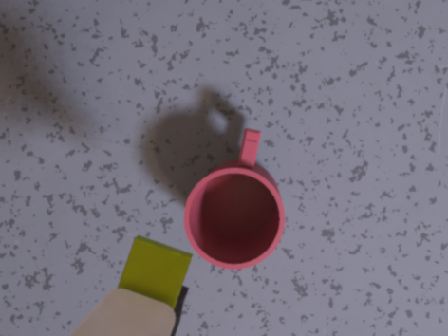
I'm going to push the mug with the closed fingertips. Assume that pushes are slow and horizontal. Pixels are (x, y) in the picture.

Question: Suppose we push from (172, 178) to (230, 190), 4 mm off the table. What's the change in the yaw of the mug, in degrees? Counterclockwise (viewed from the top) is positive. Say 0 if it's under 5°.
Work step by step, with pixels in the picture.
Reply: In the picture, it goes mostly right.
The center of mass is at (239, 199). Projected to the push's height, it's at (240, 193).
The push's line passes through the center of mass.
Pushing right, through the center of mass, slides it with almost no turn.
Answer: 0
